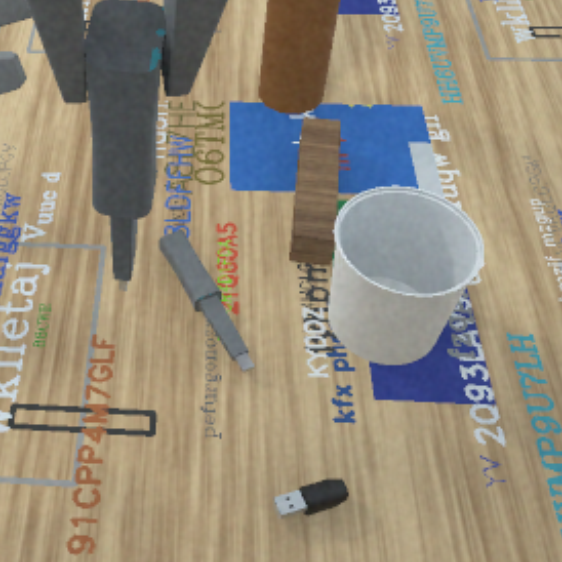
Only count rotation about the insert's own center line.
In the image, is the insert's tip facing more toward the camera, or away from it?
Away

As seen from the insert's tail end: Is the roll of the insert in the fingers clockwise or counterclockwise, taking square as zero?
Clockwise
